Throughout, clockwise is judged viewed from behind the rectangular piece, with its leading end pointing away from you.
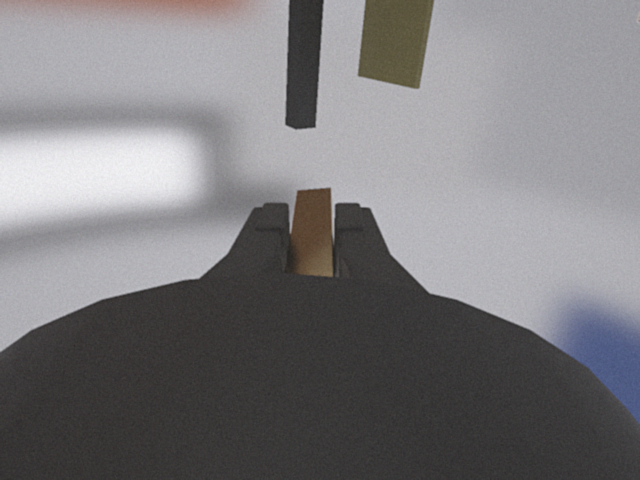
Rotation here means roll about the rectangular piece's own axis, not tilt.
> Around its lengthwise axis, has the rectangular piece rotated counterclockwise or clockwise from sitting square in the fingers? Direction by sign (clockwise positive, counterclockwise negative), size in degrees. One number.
-5.1

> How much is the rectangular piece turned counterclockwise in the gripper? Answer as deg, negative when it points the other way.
+5.1
